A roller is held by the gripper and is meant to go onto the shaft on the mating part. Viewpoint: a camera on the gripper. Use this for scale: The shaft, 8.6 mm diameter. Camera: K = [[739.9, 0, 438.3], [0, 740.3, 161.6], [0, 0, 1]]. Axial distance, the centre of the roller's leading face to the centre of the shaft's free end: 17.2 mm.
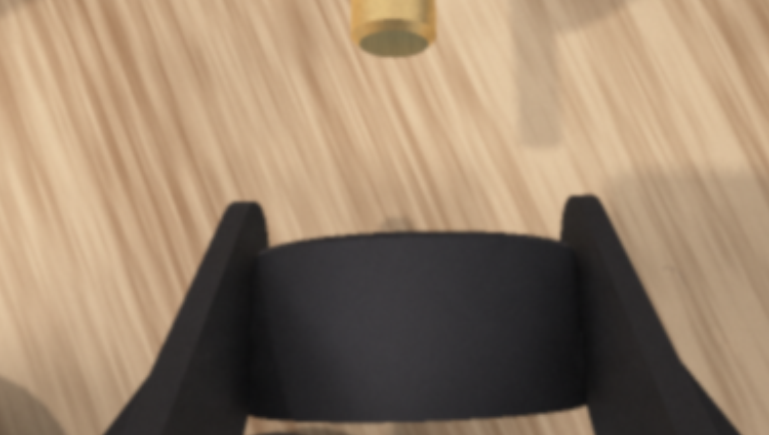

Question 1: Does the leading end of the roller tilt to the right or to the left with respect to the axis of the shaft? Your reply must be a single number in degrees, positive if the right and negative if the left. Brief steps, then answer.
Leading end at [415, 254]
10 mm back along its center line: [417, 332]
If it were straight, that would be at [417, 332]
The difference has a component of 0.1 px to the right
At about 7.8 px/mm, that's 0.1 / 7.8 = 0.0 mm
Its tail end leans asin(0.0 / 10) = 0° that way
Final answer: 0
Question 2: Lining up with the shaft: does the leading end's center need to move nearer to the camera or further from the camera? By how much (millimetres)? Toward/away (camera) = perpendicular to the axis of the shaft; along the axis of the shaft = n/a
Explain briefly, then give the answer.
Leading end at [415, 254], shaft at [393, 44]
Gap along the axis ≈ 17.2 mm
Pushed straight on, it lands at [413, 128]
Its miss has a component of 82.1 px further from the camera
Scale that way ≈ 2.81 px/mm
Offset = 82.1 / 2.81 = 29.2 mm
Final answer: 29.2 mm nearer
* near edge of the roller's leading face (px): [417, 229]
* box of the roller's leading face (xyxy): [254, 229, 574, 271]
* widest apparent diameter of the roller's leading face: 321 px
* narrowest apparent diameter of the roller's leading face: 41 px
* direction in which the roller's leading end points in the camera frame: [-0.03, -0.97, 0.25]
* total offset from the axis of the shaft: 29.3 mm
